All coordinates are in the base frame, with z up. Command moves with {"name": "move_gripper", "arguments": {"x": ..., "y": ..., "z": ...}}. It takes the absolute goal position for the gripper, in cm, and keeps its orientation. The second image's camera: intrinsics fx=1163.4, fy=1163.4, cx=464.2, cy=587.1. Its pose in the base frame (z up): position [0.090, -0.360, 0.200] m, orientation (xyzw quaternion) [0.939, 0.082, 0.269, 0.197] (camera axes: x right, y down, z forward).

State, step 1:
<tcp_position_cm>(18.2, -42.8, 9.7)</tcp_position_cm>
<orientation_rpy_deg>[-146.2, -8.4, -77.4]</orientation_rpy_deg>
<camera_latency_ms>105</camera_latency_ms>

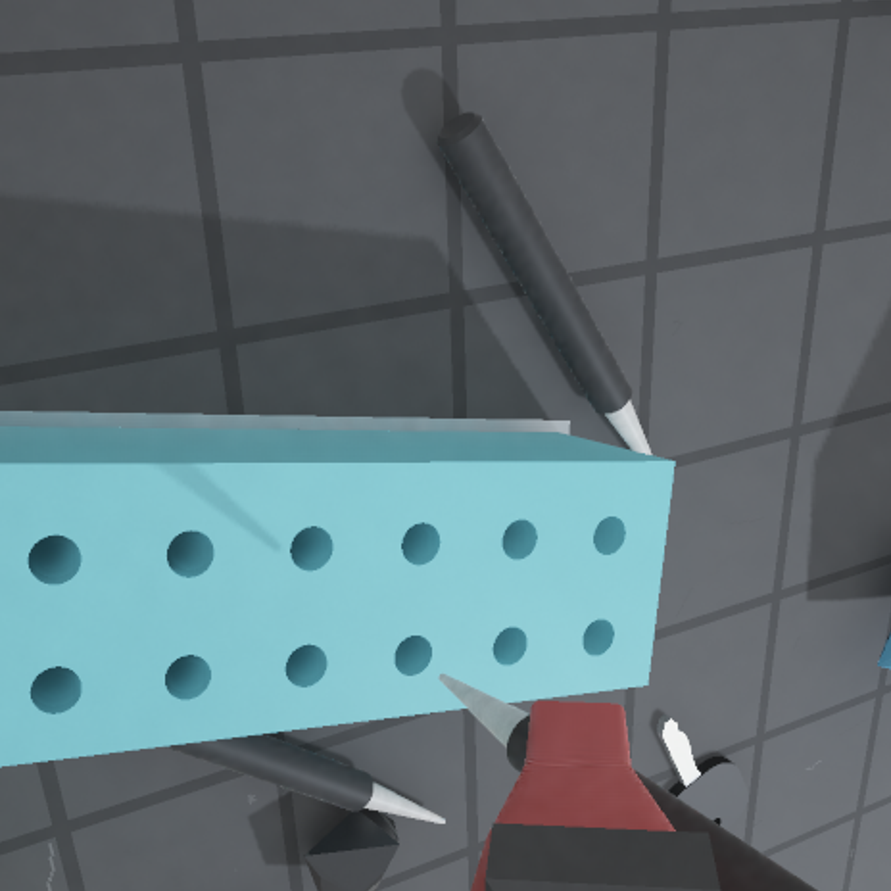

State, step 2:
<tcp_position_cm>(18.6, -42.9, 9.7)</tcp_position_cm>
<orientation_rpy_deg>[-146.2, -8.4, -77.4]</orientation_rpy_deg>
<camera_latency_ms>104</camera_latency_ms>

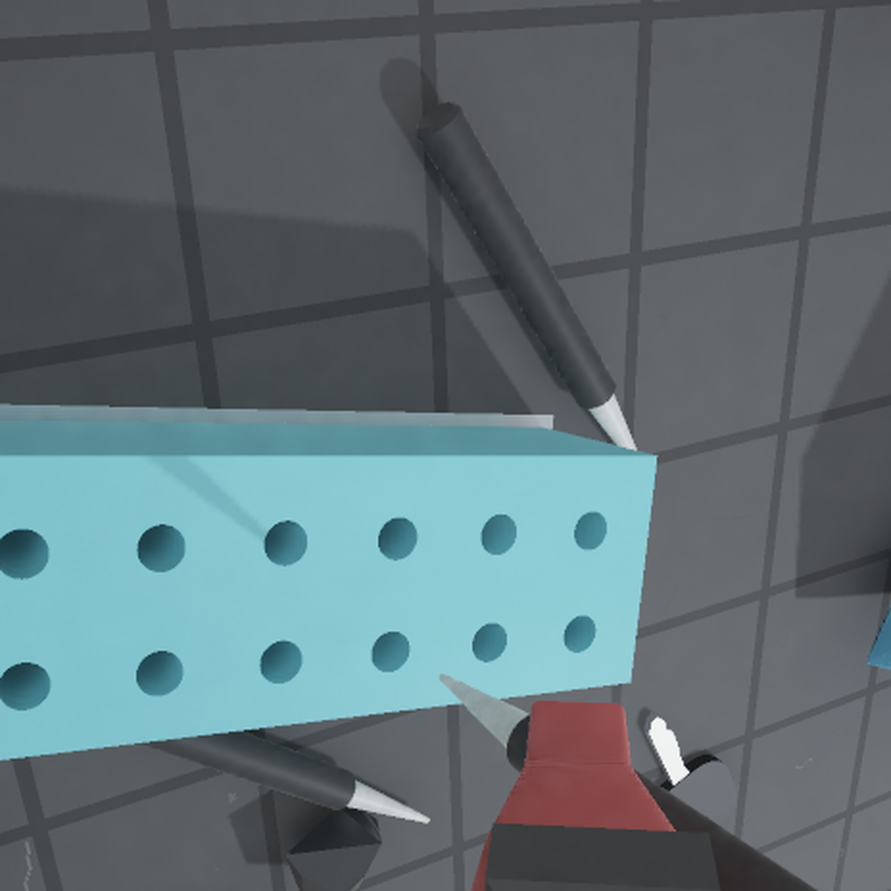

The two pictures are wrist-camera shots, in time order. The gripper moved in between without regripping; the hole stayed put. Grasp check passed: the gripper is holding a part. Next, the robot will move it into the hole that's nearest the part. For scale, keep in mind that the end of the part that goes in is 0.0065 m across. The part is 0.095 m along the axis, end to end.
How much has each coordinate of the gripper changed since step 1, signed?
(0.4, -0.1, 0.0)

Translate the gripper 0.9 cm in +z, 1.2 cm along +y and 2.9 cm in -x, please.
{"name": "move_gripper", "arguments": {"x": 15.7, "y": -41.7, "z": 10.6}}

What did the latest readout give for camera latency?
104 ms
